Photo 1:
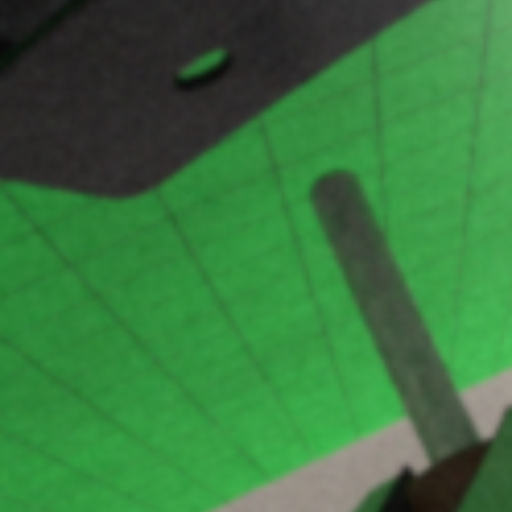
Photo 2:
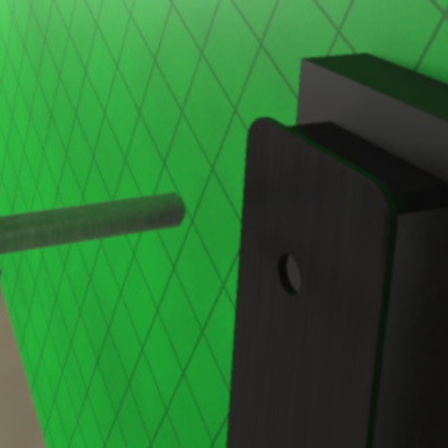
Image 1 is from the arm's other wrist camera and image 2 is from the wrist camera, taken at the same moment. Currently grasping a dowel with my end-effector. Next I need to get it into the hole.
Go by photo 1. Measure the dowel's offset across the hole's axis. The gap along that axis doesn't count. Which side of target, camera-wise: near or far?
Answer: Far.
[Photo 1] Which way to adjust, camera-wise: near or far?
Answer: Near.
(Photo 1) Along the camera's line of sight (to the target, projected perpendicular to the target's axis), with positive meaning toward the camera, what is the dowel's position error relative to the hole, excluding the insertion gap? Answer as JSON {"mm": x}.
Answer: {"mm": -21}
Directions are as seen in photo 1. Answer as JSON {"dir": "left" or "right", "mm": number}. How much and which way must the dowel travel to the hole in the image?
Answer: {"dir": "left", "mm": 7}
